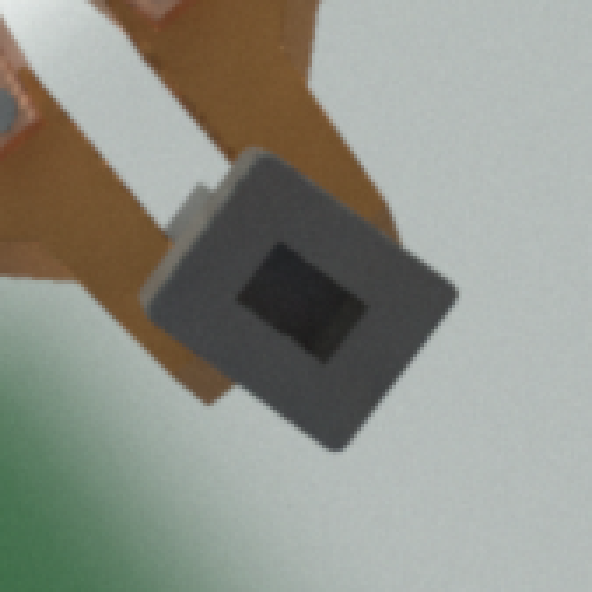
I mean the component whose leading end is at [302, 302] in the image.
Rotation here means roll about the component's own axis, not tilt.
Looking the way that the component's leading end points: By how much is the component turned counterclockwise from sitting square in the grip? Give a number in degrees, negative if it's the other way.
-15
